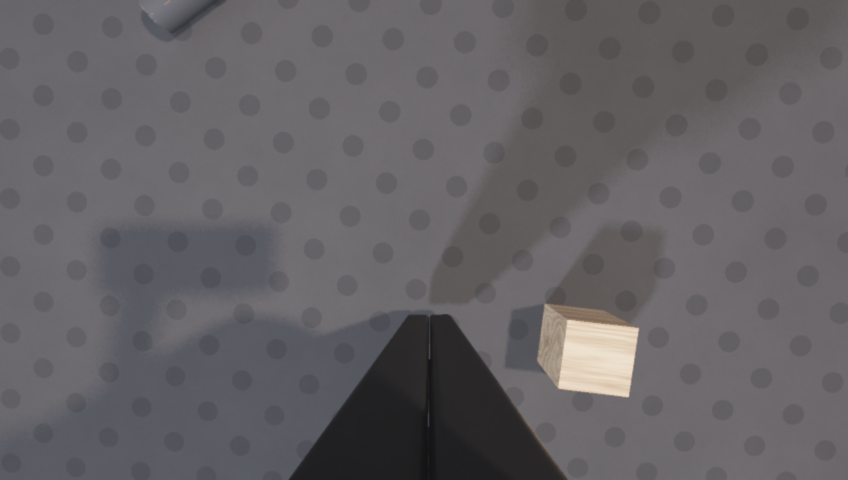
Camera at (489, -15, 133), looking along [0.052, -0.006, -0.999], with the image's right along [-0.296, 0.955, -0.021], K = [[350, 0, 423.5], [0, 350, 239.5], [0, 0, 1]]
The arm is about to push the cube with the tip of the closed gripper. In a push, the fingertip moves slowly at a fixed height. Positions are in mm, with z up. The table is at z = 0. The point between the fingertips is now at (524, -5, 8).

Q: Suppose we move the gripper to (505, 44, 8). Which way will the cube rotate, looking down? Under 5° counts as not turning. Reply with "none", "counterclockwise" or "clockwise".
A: clockwise
